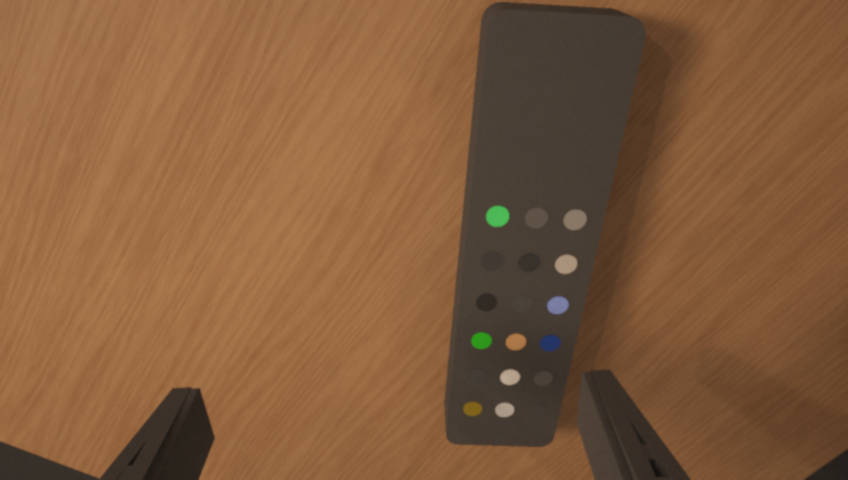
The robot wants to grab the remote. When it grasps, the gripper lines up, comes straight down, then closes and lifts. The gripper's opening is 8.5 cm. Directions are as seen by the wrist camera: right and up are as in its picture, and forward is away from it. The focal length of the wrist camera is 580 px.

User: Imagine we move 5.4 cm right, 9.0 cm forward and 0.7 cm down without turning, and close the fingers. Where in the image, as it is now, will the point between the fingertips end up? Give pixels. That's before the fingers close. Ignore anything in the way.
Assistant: (546, 357)

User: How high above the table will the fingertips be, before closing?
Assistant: 0.2 cm

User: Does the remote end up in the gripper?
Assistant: Yes
